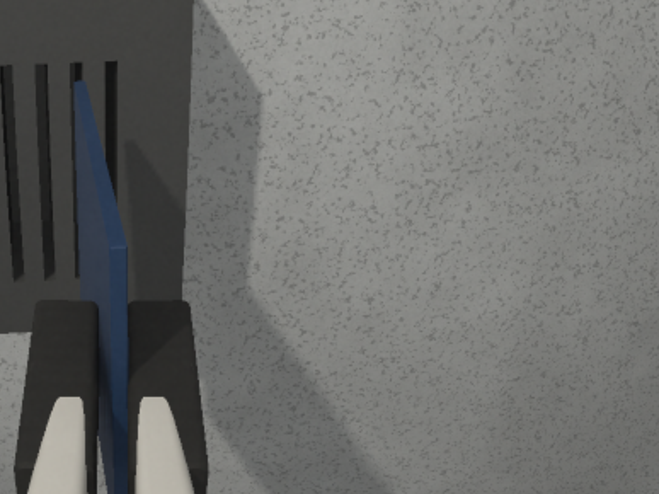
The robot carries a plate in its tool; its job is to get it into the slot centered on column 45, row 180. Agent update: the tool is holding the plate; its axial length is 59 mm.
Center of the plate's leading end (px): (82, 208)
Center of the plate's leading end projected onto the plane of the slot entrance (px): (77, 172)
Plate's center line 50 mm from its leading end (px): (112, 373)
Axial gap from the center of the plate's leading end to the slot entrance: 13.5 mm
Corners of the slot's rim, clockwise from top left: (34, 64), (47, 63), (55, 280), (44, 281)
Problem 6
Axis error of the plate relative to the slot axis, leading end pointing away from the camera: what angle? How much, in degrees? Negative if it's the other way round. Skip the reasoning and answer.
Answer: +5
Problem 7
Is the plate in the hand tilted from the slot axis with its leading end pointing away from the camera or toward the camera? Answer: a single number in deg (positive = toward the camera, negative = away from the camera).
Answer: -5
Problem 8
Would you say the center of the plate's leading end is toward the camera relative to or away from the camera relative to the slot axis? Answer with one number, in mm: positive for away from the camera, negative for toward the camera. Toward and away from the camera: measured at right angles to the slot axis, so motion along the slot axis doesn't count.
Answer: -1.0
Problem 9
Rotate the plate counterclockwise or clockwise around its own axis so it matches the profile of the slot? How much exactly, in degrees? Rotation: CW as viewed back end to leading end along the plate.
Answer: 0°
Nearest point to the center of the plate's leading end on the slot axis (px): (48, 216)
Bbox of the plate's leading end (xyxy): [73, 81, 91, 319]
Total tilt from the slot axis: 5°
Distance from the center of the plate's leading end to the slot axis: 6.5 mm
